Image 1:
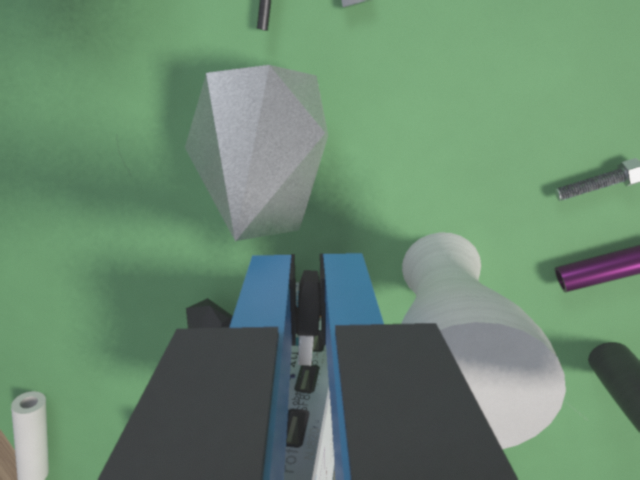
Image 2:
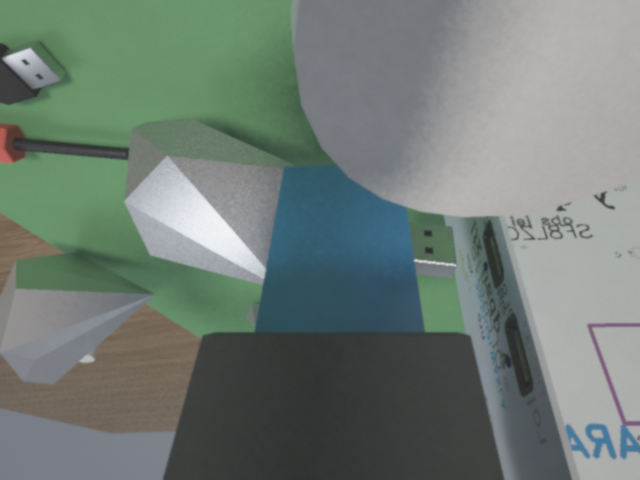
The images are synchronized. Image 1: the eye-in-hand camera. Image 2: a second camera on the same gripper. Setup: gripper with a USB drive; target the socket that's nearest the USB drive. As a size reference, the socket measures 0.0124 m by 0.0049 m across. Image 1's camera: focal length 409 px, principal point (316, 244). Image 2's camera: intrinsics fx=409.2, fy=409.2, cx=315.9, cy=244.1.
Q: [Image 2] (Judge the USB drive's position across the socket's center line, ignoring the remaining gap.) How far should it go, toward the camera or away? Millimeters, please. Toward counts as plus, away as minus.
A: +1.7 mm

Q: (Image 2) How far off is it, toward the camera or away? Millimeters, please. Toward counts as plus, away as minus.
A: -1.7 mm

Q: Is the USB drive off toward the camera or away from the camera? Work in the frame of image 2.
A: away from the camera

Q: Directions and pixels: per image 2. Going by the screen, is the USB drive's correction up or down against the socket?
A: The correction is down on the screen.

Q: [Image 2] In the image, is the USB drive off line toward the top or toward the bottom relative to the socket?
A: Toward the top

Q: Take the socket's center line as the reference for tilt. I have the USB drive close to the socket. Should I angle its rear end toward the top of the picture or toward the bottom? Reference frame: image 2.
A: Bottom

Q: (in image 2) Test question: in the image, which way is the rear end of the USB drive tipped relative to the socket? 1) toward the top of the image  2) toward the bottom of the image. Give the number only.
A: 1
